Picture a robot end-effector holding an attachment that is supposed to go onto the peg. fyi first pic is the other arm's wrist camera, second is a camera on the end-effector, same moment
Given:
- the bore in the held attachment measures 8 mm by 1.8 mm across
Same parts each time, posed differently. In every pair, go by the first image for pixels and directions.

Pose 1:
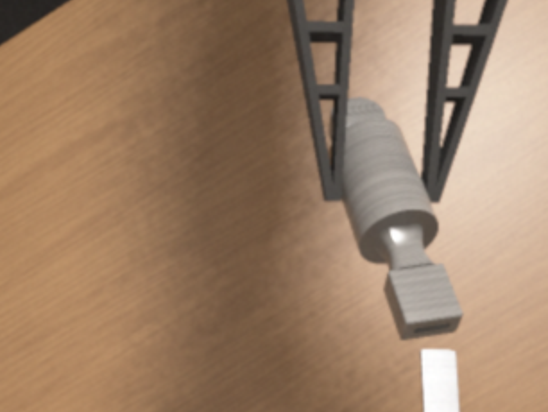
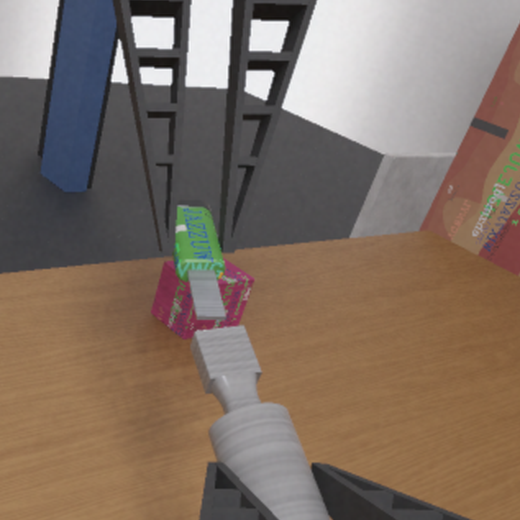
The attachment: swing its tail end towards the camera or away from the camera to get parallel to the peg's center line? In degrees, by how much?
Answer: towards, 10°

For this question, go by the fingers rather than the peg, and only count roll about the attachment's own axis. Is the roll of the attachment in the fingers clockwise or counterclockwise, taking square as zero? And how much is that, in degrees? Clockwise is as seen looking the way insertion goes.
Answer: clockwise, 1°

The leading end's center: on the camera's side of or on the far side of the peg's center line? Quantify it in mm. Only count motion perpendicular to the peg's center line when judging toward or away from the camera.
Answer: far side, 0.8 mm

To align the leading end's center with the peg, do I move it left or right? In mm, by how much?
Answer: right, 1.0 mm

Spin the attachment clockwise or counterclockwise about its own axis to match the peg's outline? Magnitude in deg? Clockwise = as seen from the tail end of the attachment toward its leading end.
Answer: 0°

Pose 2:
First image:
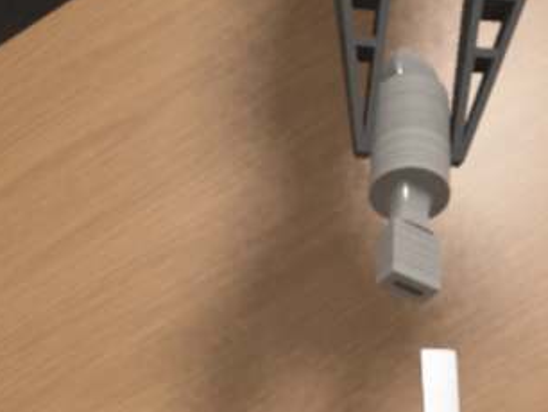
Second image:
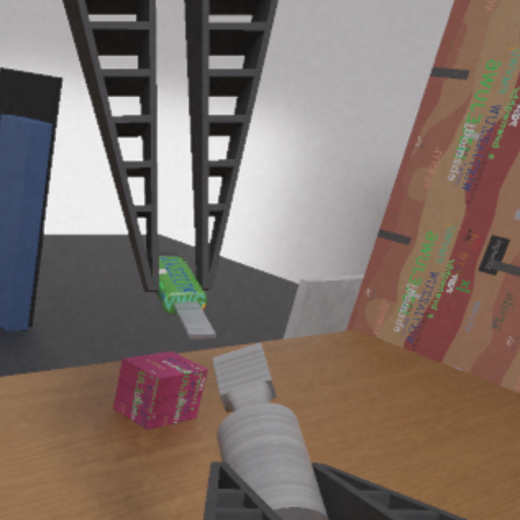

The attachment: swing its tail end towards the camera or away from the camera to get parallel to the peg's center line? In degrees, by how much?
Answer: towards, 12°

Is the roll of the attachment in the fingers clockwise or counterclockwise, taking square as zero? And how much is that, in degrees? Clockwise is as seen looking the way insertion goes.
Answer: counterclockwise, 25°

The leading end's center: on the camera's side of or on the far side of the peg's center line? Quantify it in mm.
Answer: camera's side, 2.3 mm

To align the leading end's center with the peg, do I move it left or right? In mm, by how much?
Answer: right, 5.4 mm

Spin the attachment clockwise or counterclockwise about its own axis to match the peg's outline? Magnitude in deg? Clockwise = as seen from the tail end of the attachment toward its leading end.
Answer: clockwise, 25°

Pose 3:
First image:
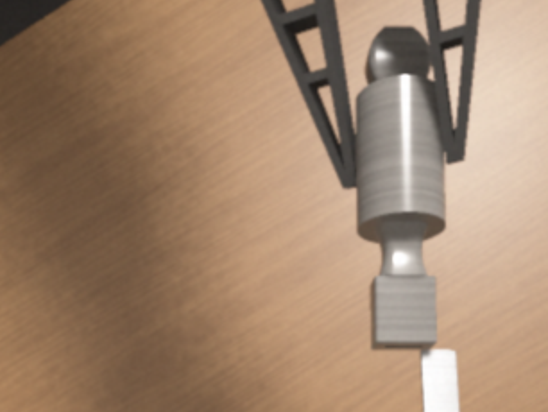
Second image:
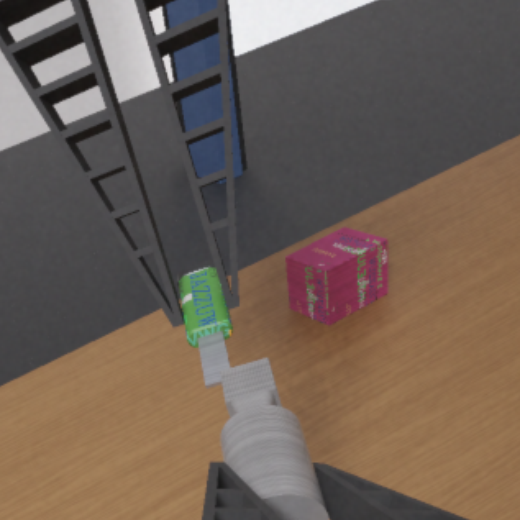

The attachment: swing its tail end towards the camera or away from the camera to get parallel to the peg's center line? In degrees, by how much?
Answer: away, 7°

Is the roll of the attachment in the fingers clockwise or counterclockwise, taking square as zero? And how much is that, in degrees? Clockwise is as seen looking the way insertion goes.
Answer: counterclockwise, 23°

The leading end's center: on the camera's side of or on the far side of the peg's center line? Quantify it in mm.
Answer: camera's side, 3.0 mm

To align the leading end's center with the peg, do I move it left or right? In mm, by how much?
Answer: right, 7.0 mm

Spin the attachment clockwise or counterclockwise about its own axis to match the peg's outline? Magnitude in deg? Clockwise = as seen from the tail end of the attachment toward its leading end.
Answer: counterclockwise, 1°
